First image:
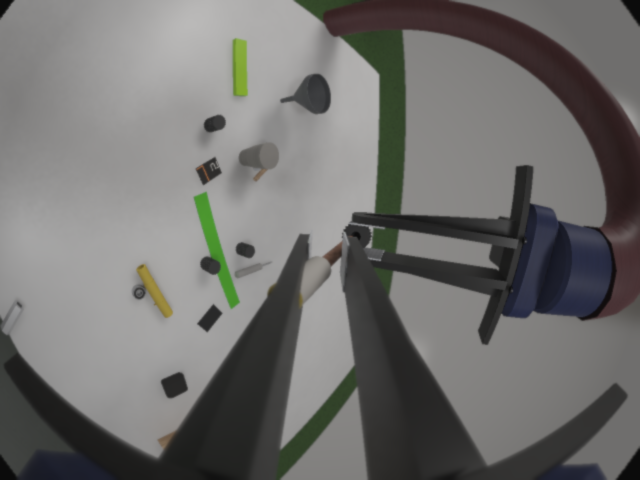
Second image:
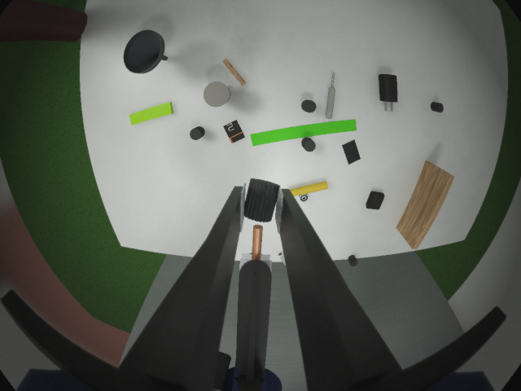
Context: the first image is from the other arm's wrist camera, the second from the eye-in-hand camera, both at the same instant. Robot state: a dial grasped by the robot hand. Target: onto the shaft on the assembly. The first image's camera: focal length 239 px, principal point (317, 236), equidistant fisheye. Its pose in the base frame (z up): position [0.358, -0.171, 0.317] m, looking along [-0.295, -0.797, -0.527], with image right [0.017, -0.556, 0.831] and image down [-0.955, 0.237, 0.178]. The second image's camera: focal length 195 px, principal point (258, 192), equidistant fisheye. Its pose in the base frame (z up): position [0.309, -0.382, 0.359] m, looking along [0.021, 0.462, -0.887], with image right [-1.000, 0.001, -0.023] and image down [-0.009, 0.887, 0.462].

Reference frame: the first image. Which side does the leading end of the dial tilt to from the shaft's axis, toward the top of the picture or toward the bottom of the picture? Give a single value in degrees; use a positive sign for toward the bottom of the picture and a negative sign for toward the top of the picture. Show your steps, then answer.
Leading end at (355, 236)
20 mm back along its center line: (359, 235)
If it were straight, that would be at (362, 230)
The difference has a component of 4.6 px toward the bottom of the picture
At about 1.32 px/mm, that's 4.6 / 1.32 = 3.5 mm
Its back end leans asin(3.5 / 20) = 10° that way, so its leading end points toward the top of the picture
Answer: -10
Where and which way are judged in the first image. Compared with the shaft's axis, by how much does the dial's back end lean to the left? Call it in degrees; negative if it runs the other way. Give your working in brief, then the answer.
Leading end at (355, 236)
20 mm back along its center line: (359, 235)
If it were straight, that would be at (362, 230)
The difference has a component of 2.6 px to the left
At about 1.31 px/mm, that's 2.6 / 1.31 = 2.0 mm
Its back end leans asin(2.0 / 20) = 6° that way, so its leading end points to the right
Answer: 6
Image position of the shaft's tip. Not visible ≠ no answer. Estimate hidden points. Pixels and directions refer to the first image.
(350, 240)
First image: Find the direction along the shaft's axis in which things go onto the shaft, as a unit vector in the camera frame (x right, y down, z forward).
[-0.38, 0.22, -0.90]
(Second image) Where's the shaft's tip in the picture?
(258, 226)
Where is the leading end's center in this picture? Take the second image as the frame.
(256, 216)
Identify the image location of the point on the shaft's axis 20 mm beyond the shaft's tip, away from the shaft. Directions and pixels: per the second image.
(259, 198)
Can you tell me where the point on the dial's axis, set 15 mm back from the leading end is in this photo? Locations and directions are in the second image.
(262, 194)
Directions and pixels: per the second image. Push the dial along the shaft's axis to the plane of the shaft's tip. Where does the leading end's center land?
(256, 227)
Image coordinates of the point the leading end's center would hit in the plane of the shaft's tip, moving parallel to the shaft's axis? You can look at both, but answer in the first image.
(352, 239)
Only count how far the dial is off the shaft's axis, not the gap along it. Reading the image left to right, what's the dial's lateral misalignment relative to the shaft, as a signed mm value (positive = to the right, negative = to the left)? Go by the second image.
-1.1 mm
